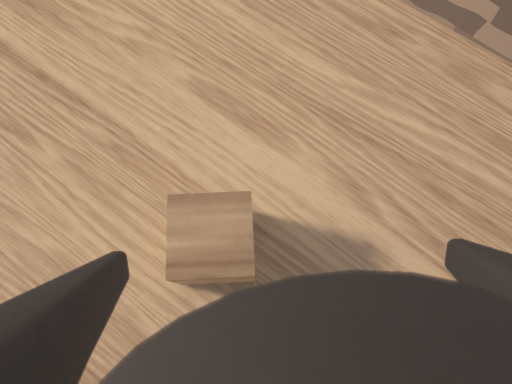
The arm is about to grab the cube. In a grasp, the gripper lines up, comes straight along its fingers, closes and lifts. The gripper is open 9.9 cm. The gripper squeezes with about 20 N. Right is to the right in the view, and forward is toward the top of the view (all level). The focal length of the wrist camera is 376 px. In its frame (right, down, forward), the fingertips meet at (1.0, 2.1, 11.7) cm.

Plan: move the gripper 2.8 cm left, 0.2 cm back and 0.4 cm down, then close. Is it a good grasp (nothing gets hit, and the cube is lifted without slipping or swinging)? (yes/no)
no

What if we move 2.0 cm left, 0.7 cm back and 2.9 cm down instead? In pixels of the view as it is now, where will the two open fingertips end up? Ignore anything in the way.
(99, 289) and (359, 280)

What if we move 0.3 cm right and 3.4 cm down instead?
(164, 273) and (412, 264)
